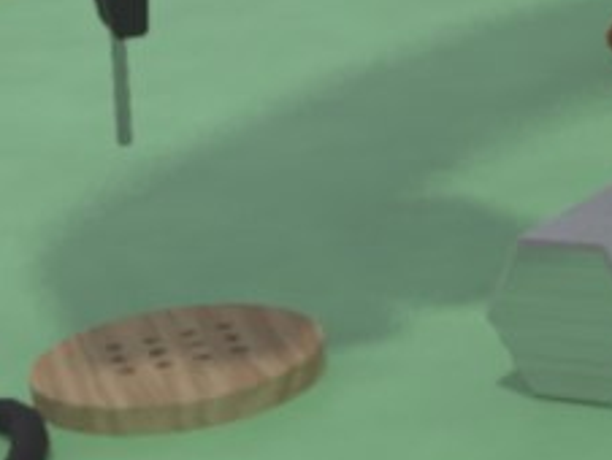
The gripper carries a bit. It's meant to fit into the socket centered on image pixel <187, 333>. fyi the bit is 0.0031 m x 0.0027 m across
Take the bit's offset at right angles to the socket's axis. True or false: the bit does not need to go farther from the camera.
False
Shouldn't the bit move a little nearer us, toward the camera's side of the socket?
No
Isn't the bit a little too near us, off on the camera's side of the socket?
Yes
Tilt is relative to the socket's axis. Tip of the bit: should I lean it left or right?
Right.
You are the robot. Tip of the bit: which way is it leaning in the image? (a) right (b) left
b
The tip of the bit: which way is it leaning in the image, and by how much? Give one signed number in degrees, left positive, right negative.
5°
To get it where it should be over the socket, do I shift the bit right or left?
right
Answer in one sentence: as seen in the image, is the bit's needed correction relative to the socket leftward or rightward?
Its needed correction is rightward.
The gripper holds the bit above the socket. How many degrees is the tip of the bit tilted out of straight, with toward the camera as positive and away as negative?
-15°
